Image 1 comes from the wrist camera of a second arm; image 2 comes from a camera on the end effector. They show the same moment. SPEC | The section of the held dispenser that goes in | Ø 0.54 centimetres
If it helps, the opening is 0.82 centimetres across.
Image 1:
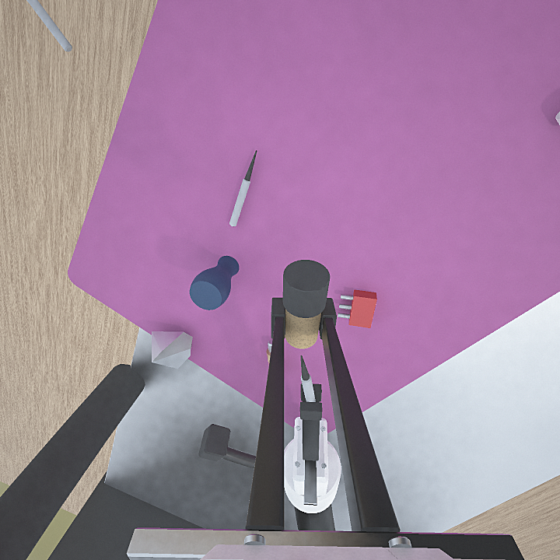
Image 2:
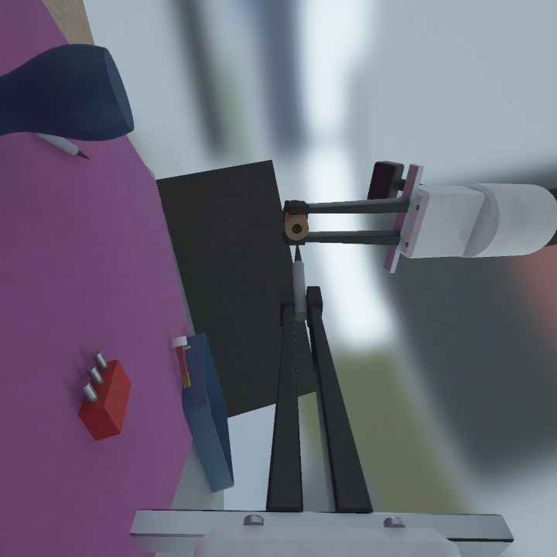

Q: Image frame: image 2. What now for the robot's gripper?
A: Swing the held dispenser's tail end 2 deg right and 9 deg toward the camera, pivoting on its leading end. Move the held dispenser 1.1 mm right and 1.1 mm toward the camera. Then guide it straight in.
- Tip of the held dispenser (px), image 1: (301, 355)
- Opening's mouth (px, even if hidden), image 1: (301, 334)
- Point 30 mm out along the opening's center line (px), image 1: (298, 362)
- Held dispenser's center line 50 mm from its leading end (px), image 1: (308, 391)
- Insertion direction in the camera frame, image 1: [0.01, -0.71, -0.70]
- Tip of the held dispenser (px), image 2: (297, 241)
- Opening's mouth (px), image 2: (296, 229)
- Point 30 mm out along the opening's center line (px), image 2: (299, 243)
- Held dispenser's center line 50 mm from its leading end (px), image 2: (299, 286)
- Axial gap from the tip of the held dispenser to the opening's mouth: 23.8 mm
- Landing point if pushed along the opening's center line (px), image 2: (295, 230)
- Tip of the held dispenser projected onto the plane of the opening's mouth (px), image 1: (303, 333)

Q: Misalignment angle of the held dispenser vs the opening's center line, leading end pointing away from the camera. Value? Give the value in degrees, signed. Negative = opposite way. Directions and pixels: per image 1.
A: -1

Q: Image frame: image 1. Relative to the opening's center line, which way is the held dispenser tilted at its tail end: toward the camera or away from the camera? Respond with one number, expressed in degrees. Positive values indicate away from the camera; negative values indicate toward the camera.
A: 1

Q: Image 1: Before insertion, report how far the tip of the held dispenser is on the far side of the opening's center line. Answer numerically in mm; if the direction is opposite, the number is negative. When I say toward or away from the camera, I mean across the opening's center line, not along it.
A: 1.0
